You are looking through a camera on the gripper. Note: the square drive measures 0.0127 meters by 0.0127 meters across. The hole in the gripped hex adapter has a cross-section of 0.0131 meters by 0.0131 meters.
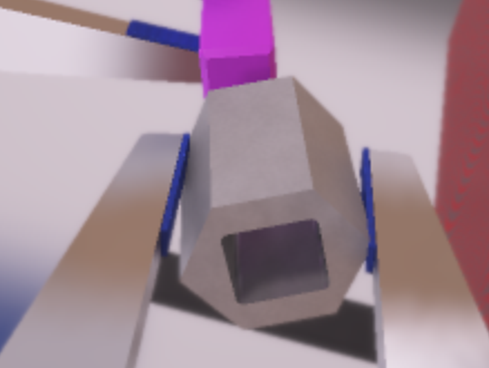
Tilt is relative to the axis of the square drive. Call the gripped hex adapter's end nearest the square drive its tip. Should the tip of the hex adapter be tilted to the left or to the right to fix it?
The tip should be tilted to the right.
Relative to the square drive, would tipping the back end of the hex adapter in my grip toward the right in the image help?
No
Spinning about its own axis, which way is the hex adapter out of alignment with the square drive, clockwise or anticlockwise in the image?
It's out anticlockwise.
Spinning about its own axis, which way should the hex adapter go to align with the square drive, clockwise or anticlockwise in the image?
It should go clockwise.
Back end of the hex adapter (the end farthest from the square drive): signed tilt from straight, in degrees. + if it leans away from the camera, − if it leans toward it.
2°
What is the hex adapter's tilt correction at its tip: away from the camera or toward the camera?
The tip needs 2° away from the camera.
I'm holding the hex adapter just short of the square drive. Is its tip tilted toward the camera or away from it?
Toward the camera.
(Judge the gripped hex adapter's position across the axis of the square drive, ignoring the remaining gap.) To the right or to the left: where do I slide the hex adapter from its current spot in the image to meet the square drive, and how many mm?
To the left, 3 mm
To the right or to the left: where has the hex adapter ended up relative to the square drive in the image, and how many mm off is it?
To the right, 3 mm
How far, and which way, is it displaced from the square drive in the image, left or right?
3 mm right
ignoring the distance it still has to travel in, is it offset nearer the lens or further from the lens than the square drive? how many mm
further from the lens, 6 mm
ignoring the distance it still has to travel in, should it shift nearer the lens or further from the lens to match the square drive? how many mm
nearer the lens, 6 mm
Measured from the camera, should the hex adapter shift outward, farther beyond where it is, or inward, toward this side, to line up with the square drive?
Inward
